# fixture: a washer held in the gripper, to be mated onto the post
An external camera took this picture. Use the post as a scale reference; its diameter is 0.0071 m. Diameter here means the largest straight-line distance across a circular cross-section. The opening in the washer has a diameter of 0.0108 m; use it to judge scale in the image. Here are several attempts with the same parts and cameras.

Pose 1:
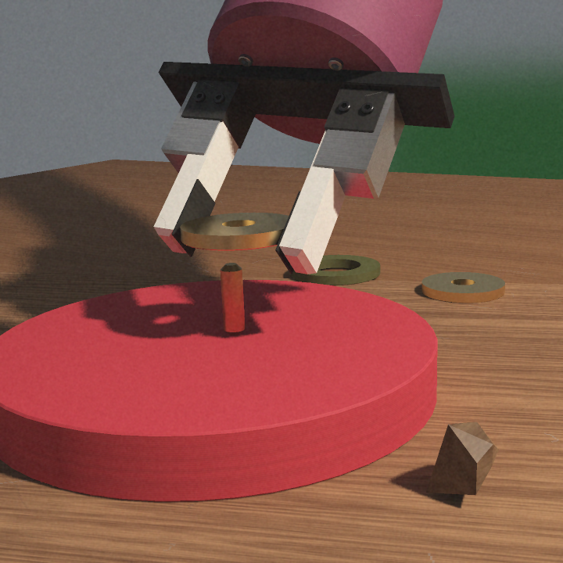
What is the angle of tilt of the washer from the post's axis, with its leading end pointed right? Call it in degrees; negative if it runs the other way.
0
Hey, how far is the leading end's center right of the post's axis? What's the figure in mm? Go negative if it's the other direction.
3.3
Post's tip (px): (230,264)
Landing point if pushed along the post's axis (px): (241,264)
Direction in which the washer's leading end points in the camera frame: [0.04, 0.96, 0.26]

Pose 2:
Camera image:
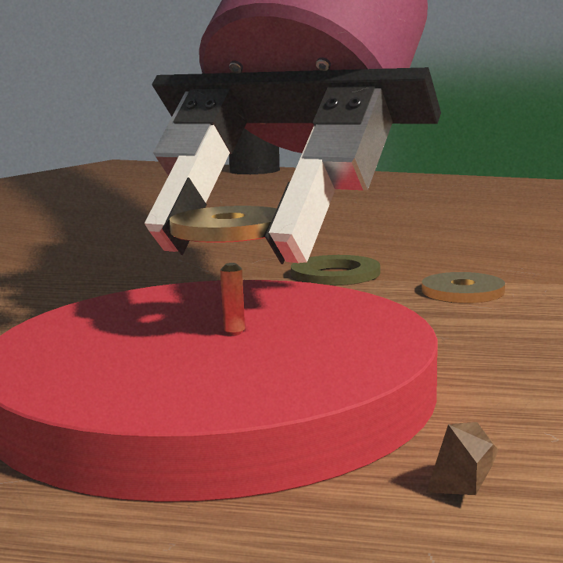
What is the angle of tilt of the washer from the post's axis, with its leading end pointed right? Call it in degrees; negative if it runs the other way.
0
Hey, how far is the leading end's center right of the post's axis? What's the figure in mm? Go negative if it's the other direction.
0.0
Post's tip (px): (230,264)
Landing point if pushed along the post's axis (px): (230,264)
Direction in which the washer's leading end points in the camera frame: [0.03, 0.96, 0.26]

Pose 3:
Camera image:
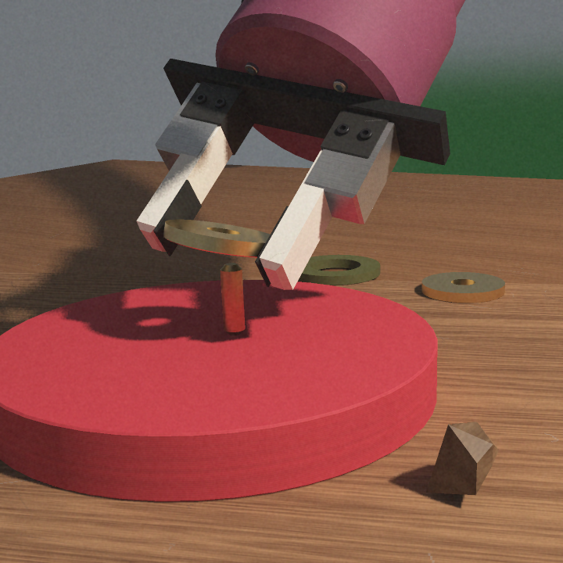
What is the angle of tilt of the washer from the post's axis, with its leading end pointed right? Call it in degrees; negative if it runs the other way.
-12
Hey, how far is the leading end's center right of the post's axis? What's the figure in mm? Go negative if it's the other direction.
-2.7
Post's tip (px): (230,264)
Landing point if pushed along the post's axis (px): (222,266)
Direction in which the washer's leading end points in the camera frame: [-0.17, 0.97, 0.18]

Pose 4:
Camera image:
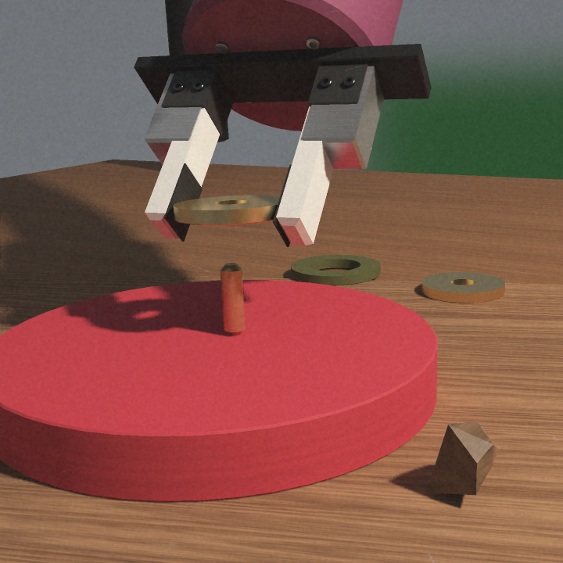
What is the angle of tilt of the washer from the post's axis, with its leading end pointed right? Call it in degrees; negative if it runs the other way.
0
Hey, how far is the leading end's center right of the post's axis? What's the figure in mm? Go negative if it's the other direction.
1.3
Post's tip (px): (230,264)
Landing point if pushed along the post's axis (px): (234,262)
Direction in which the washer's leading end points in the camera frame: [0.04, 0.98, 0.22]

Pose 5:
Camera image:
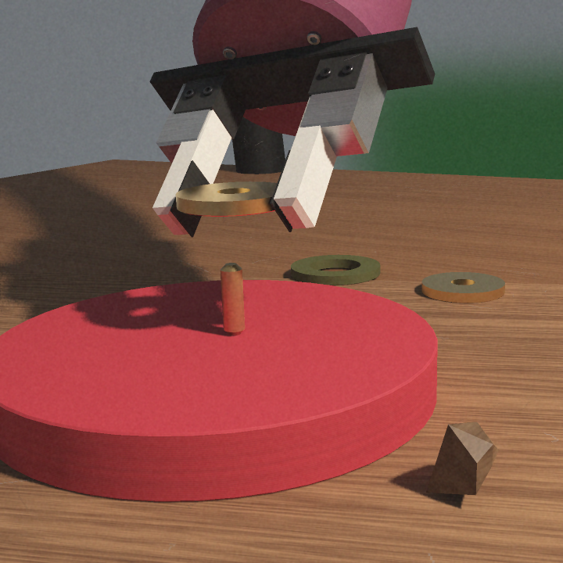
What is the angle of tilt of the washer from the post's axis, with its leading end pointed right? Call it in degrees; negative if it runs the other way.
0
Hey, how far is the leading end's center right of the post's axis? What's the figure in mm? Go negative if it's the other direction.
2.2
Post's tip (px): (230,264)
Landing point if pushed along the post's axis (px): (237,261)
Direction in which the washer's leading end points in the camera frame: [0.04, 0.96, 0.27]

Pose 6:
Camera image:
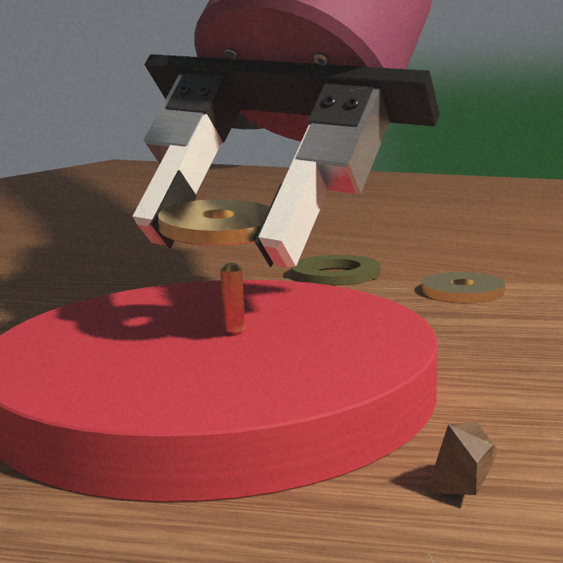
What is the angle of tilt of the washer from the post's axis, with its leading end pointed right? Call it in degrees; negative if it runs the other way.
-2
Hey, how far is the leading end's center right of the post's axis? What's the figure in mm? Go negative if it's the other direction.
-3.4
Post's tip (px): (230,264)
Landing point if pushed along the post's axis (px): (220,267)
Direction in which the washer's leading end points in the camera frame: [-0.01, 0.94, 0.34]

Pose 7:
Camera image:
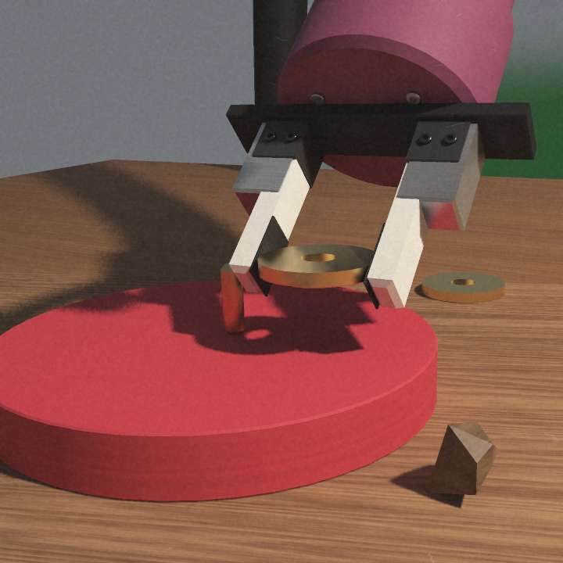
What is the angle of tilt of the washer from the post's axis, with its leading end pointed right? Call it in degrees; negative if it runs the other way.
0
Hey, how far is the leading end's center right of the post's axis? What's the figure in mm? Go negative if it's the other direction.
27.7
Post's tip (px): (230,264)
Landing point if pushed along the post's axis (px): (319,272)
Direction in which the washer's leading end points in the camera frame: [0.03, 0.96, 0.26]

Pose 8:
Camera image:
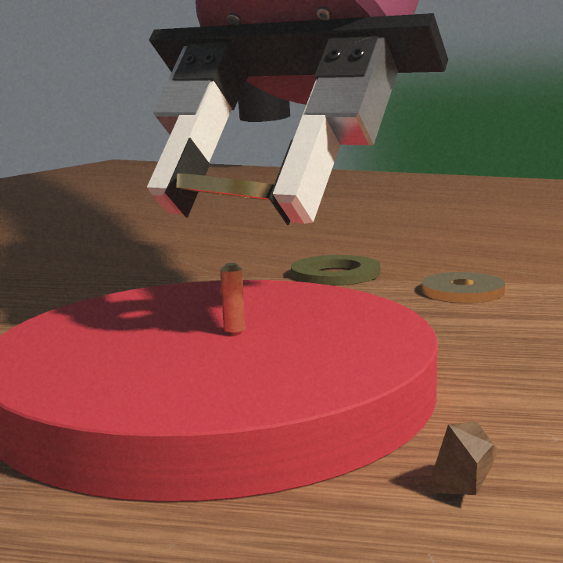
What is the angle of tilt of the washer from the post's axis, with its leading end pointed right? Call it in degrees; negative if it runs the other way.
-10
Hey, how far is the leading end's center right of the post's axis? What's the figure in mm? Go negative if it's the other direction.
2.5
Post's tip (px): (230,264)
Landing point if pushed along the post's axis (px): (238,264)
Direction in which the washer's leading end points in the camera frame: [-0.12, 0.99, 0.08]
